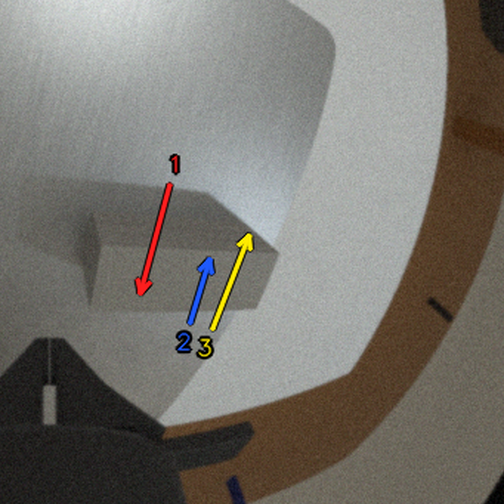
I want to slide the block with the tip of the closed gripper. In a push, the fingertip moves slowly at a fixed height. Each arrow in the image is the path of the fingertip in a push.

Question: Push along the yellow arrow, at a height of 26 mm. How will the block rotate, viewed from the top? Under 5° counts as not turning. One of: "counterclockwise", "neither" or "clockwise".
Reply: counterclockwise
